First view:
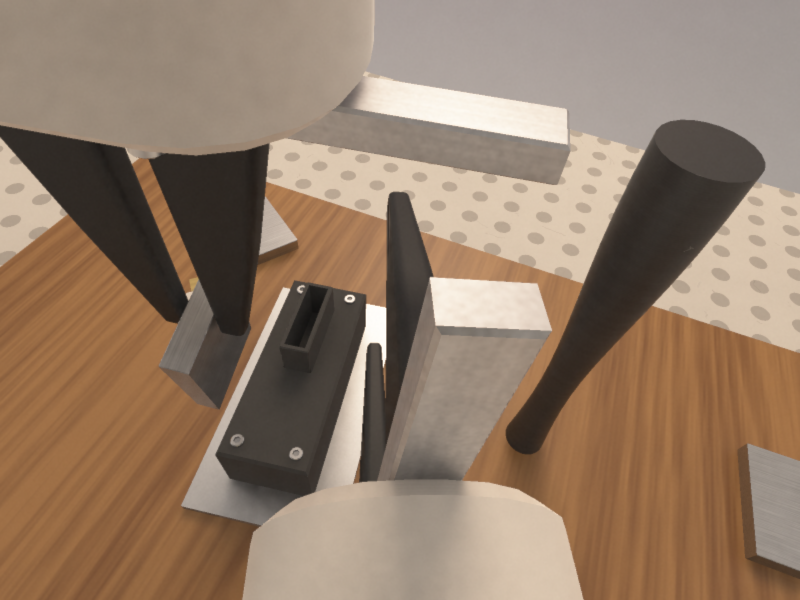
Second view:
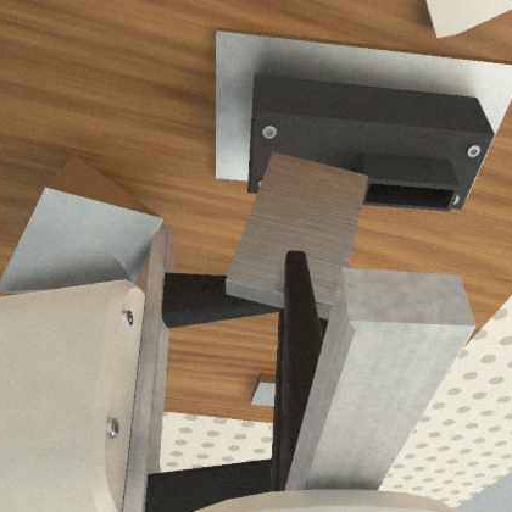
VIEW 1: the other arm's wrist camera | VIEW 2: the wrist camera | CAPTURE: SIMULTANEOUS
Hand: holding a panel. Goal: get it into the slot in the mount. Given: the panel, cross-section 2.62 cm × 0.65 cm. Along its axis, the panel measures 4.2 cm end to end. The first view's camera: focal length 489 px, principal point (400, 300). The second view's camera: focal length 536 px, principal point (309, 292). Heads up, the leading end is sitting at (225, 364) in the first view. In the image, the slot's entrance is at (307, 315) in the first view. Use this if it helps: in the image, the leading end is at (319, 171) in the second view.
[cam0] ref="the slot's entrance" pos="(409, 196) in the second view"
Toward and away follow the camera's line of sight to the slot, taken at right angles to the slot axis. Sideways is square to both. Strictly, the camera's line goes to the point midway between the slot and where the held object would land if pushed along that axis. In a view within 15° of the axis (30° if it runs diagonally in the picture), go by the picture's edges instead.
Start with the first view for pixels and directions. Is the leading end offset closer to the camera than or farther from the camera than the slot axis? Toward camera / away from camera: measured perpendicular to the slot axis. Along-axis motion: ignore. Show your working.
The first view: leading end at (225, 364), slot at (307, 315)
The second view: leading end at (319, 171), slot at (409, 196)
Let g be the gap along the axis, d the offset away from the first view's camera, and s the offset to the right in the first view
s ≈ -28.8 mm
In the first view it looks -11.3 mm out along the axis: 0.6 g + 0.79 d + 0.11 s = -11.3
In the second view it looks -21.5 mm across the axis (right is positive): 1.0 d + 0.1 s = -21.5
Solving: g = 11.0 mm, d = -18.6 mm
So: closer

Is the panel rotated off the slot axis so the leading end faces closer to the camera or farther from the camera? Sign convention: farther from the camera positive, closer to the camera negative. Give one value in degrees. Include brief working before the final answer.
If it were straight, the panel would be seen about 34° from end-on
It's seen about 17° from end-on
Its tail end leans 34 - 17 = 17° closer to the camera, so its leading end points farther from the camera
So: 17
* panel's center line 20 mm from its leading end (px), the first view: (214, 344)
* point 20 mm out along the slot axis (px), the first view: (301, 278)
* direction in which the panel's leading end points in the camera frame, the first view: [-0.18, 0.38, 0.91]
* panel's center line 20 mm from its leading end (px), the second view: (302, 227)
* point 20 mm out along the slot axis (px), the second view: (421, 240)
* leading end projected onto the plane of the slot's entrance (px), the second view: (316, 148)
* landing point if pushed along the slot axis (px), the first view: (233, 382)

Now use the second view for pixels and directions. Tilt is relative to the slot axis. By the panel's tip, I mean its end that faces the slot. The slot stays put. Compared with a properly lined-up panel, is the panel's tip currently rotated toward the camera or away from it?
The tip is rotated 4° toward the camera.

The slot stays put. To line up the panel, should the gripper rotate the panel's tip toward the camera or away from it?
Rotate the tip 4° away from the camera.
